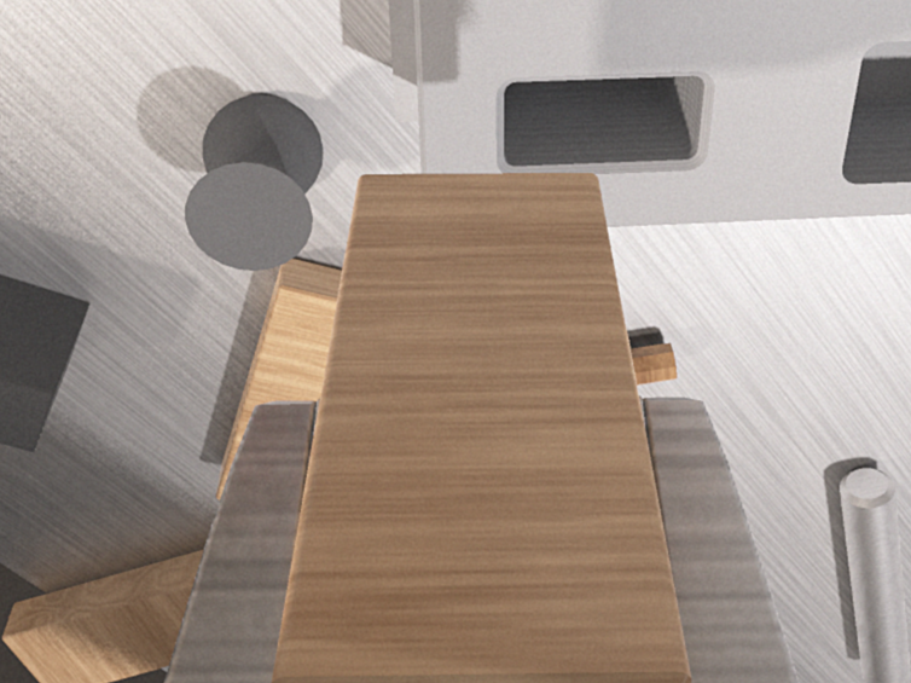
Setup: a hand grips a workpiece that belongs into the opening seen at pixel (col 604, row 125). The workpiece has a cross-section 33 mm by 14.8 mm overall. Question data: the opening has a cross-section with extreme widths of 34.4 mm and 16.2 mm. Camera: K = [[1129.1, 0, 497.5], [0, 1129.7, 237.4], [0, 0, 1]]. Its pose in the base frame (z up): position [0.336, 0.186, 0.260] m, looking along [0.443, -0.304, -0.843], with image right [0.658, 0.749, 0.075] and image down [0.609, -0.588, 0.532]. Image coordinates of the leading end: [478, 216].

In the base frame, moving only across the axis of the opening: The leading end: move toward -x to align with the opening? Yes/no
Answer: No
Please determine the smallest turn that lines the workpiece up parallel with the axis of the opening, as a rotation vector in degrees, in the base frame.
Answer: [-3, 2, 0]
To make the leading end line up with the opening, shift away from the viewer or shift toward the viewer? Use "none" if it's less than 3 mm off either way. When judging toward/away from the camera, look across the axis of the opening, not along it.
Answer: Away
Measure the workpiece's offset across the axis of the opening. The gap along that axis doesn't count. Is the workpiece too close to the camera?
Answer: Yes.
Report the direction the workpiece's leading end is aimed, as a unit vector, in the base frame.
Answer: [0.03, 0.05, -1.00]
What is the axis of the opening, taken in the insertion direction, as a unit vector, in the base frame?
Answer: [0.00, 0.00, -1.00]
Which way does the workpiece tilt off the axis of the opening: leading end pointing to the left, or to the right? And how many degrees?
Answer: 3° right
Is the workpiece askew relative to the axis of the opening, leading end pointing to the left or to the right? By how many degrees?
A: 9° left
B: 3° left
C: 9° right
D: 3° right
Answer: D
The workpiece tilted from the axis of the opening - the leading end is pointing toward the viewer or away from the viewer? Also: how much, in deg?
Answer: 0°
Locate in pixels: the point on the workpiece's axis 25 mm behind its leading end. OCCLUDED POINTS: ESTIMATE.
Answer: [479, 325]
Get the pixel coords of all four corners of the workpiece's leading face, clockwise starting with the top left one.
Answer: [362, 175], [593, 174], [589, 255], [368, 257]
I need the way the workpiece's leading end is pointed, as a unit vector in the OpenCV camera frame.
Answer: [-0.02, -0.54, 0.84]
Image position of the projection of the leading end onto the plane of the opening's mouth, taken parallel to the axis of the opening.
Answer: [464, 100]
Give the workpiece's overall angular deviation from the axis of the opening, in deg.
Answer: 3
